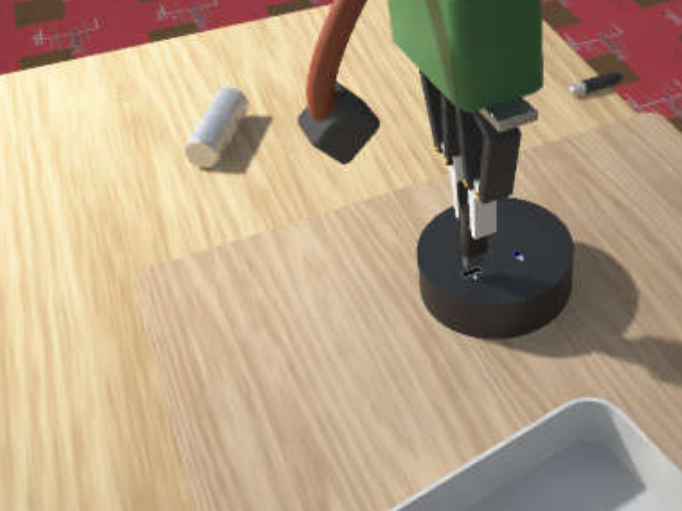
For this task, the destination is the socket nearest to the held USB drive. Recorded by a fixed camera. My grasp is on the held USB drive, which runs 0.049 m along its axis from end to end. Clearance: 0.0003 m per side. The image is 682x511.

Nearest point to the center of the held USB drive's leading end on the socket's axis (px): (470, 262)
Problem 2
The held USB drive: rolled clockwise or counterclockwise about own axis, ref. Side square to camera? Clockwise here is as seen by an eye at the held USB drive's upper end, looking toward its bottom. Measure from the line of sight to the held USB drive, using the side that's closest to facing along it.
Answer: Counterclockwise
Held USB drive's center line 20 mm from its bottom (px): (473, 241)
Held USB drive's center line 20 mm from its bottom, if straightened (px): (472, 239)
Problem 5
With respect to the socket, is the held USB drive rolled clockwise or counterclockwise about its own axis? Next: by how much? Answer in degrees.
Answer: Hard to tell from this view: somewhere between 25° clockwise and 6° counterclockwise. I'd look again from closer, or from another side.
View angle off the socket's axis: 46°
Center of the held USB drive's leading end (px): (473, 263)
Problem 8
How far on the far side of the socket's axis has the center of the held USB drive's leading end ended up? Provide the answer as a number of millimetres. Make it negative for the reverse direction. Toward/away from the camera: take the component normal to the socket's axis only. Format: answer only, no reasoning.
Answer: -0.9
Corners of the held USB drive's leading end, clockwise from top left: (463, 264), (480, 258), (484, 263), (466, 269)
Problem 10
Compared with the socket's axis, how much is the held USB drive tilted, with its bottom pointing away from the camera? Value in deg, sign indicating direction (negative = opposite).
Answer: 6
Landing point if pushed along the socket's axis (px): (474, 273)
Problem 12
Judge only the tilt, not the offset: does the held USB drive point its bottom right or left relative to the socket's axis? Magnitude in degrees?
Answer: Left, 2°
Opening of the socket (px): (471, 272)
